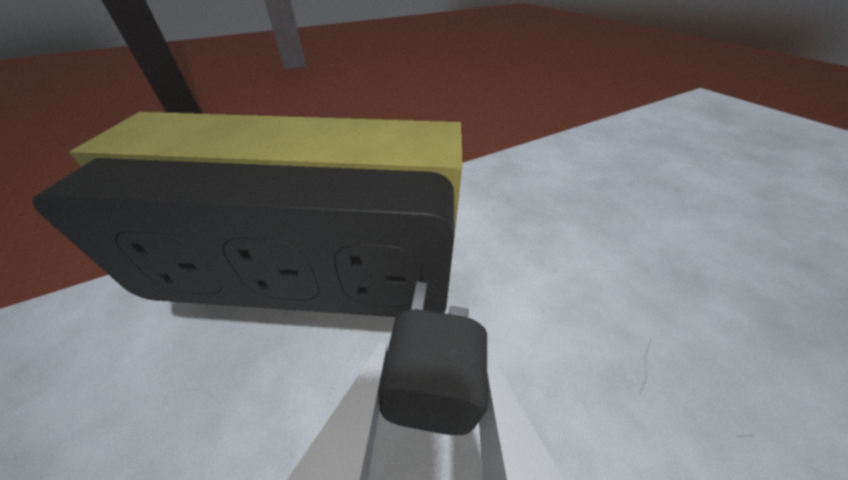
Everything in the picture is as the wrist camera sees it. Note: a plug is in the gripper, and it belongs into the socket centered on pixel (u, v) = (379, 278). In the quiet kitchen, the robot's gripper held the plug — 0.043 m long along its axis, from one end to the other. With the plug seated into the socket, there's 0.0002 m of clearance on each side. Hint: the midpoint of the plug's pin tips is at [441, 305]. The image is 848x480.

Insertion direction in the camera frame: [0.08, -0.71, 0.70]
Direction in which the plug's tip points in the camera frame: [0.15, -0.69, 0.71]
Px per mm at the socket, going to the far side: 1.3
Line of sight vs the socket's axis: 53°
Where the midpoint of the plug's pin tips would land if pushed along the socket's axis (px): [442, 281]
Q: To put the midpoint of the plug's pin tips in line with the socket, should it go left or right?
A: Left
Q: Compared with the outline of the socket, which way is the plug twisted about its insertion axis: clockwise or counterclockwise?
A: It's twisted clockwise.
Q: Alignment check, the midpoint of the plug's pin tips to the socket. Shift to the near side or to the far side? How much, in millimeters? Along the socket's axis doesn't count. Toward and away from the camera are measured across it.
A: 3.6 mm to the far side
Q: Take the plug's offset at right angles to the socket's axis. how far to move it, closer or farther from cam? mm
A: farther, 3.6 mm
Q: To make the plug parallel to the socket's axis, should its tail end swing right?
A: Yes
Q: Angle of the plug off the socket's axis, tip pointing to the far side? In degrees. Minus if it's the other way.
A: 1
